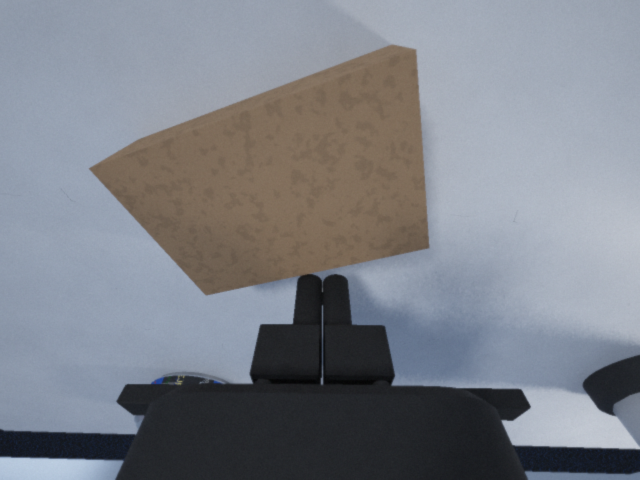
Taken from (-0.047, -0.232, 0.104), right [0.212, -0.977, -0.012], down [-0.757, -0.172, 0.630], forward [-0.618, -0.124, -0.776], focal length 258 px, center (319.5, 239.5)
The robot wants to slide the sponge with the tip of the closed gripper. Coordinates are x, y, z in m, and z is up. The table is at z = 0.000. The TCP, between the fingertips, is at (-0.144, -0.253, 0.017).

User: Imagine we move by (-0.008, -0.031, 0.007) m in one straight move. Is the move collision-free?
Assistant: Yes.

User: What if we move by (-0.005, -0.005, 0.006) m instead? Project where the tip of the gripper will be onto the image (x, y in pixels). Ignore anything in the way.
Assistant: (330, 299)
